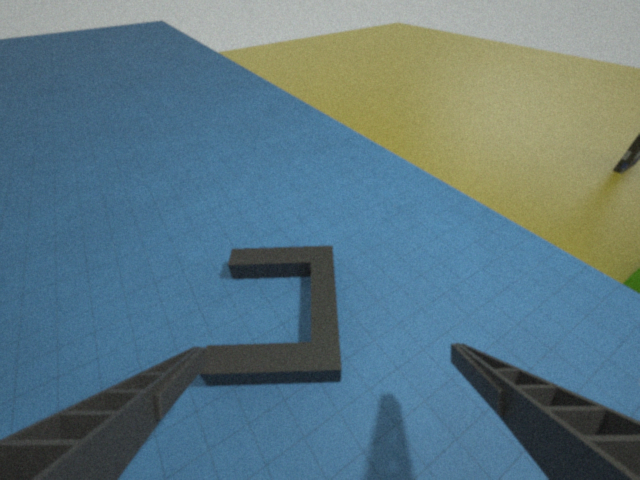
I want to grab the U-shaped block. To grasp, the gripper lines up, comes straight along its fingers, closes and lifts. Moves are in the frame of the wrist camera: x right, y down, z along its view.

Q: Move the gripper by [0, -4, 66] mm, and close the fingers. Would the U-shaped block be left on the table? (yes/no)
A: no

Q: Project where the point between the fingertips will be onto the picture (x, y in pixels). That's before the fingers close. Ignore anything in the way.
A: [324, 310]

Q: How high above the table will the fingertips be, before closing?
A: 7 mm

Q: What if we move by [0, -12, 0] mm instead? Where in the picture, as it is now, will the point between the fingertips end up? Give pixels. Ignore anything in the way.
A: [327, 327]

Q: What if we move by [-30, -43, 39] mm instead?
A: [272, 252]
